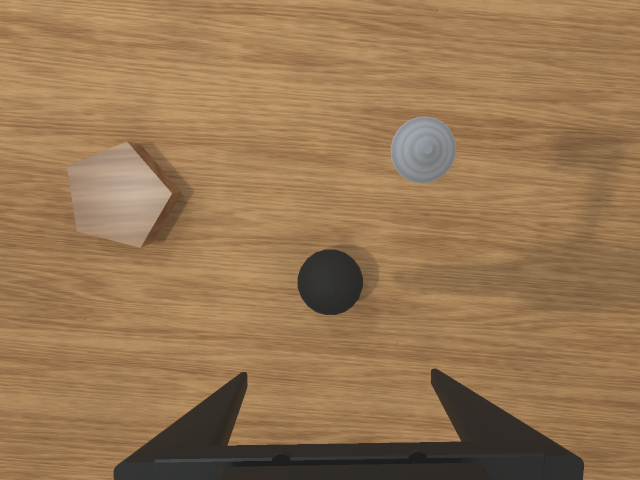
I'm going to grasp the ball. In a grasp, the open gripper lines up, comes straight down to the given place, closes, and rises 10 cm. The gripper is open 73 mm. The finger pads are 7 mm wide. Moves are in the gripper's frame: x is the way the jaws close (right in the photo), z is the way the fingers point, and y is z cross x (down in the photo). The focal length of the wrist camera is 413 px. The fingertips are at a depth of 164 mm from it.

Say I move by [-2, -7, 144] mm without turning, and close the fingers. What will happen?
It's held firmly, and lifts cleanly.
